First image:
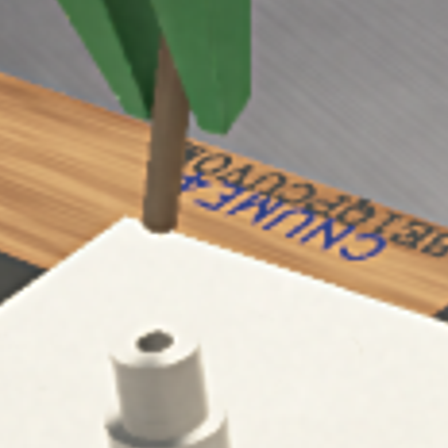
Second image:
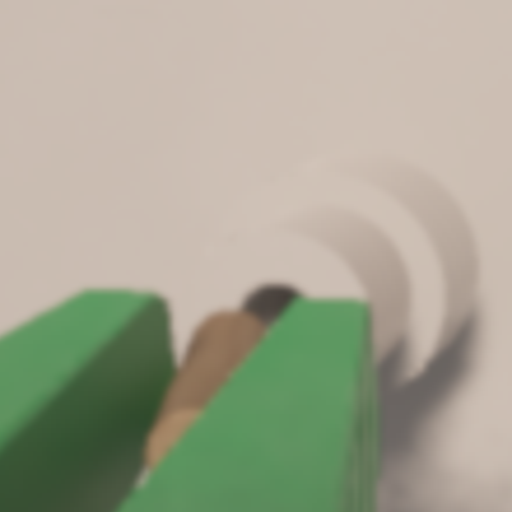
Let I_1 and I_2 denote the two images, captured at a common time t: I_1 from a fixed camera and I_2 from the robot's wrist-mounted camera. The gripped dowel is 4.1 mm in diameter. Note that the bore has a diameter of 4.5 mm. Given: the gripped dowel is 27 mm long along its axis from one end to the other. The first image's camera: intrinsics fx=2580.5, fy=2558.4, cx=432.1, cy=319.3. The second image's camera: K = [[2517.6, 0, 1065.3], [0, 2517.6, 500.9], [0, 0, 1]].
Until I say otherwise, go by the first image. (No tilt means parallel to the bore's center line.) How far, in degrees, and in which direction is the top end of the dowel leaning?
12° to the right
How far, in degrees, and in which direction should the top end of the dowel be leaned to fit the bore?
12° to the left
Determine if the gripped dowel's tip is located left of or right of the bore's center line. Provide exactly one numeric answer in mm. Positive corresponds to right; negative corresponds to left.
2.5
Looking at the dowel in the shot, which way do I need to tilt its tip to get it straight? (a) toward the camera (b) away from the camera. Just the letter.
a
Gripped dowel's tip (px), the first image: (159,225)
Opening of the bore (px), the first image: (154,341)
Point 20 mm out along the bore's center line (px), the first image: (131,196)
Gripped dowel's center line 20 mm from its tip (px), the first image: (175,80)
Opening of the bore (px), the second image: (277,322)
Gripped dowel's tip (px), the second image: (231,347)
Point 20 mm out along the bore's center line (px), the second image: (167,396)
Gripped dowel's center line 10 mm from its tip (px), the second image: (220,383)
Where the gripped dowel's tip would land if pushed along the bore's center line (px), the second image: (310,295)
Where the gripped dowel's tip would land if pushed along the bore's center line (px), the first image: (175,337)
